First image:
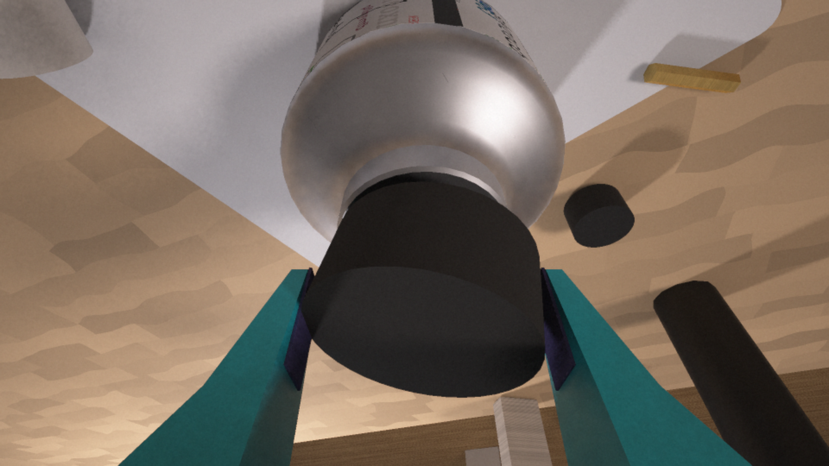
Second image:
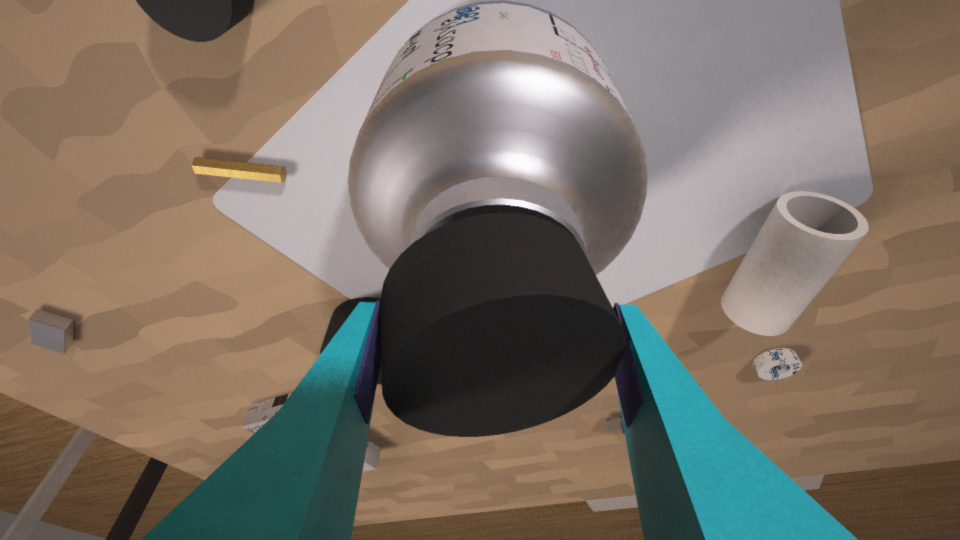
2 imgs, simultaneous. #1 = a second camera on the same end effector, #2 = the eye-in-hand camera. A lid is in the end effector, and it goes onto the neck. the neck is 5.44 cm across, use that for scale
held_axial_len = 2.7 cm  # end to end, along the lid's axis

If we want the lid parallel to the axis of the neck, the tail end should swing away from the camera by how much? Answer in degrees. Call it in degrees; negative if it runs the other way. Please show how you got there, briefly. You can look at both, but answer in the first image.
If it were straight, the lid would be seen about 49° from end-on
It's seen about 50° from end-on
Its tail end leans 50 - 49 = 1° further from the camera, so its leading end points nearer to the camera
Final answer: -1
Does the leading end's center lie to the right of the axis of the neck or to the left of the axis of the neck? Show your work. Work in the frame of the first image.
Leading end at (434, 261), neck at (423, 240)
Gap along the axis ≈ 8.9 mm
Pushed straight on, it lands at (433, 240)
Its miss has a component of 9.5 px to the right
Scale that way ≈ 3.18 px/mm
Offset = 9.5 / 3.18 = 3.0 mm
Final answer: right
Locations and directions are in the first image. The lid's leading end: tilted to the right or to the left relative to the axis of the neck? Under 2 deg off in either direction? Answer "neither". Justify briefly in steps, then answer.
Leading end at (434, 261)
20 mm back along its center line: (422, 319)
If it were straight, that would be at (437, 320)
The difference has a component of 14.4 px to the left
At about 3.85 px/mm, that's 14.4 / 3.85 = 3.7 mm
Its tail end leans asin(3.7 / 20) = 11° that way, so its leading end points to the right
Final answer: right
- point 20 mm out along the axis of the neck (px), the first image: (425, 292)
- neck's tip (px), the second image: (497, 274)
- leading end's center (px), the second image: (487, 296)
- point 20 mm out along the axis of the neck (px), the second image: (497, 327)
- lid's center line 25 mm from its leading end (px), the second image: (505, 370)
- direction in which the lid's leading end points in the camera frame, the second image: [-0.17, -0.69, 0.71]
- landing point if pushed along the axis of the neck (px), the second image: (487, 274)
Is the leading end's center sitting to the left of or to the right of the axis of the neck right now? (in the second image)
left
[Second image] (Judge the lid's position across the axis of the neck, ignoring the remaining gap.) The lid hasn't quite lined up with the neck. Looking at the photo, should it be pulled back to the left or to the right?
It should be pulled back to the right.
